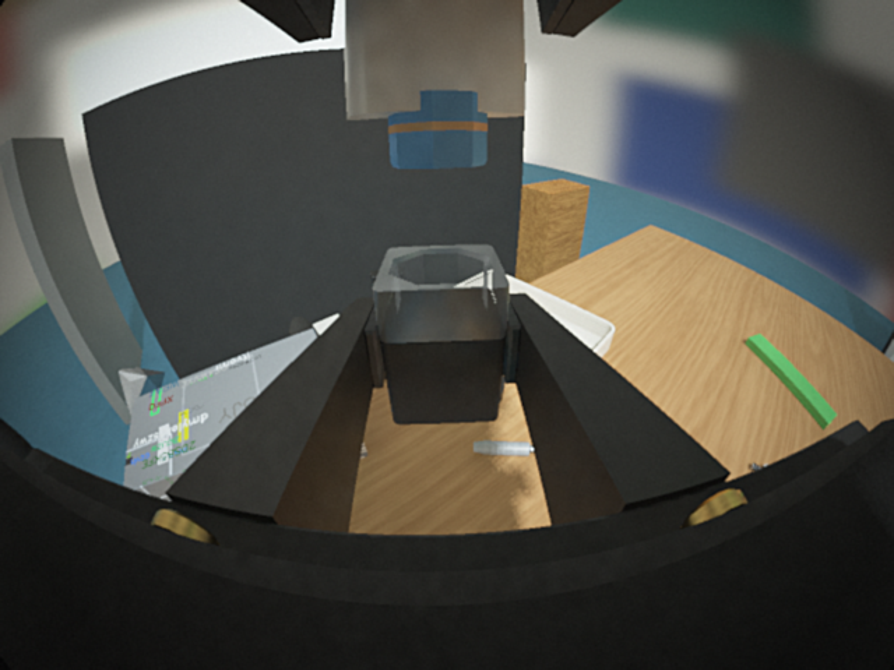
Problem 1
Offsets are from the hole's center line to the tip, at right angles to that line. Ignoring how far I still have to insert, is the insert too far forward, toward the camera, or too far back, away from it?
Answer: It's too far forward.

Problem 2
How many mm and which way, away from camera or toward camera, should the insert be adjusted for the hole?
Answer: 1.7 mm away from the camera.

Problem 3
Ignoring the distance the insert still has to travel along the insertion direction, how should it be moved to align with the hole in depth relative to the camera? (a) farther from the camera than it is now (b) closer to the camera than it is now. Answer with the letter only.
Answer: a
